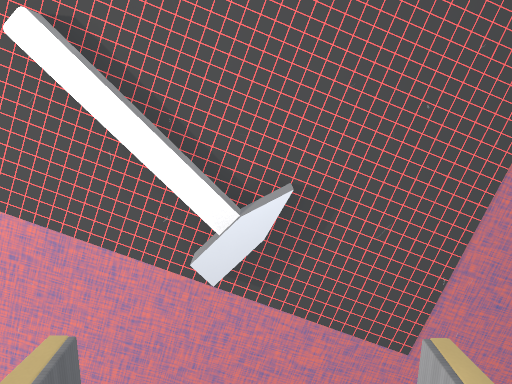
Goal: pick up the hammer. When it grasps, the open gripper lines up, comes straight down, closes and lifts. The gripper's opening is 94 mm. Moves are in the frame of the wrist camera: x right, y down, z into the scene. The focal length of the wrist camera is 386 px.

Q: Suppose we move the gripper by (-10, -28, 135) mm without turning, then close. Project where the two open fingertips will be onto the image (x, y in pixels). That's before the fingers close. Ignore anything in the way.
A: (162, 221) and (312, 222)

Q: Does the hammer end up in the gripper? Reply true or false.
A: true

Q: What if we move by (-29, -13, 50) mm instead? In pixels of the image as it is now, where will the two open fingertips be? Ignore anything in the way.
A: (64, 273) and (296, 275)
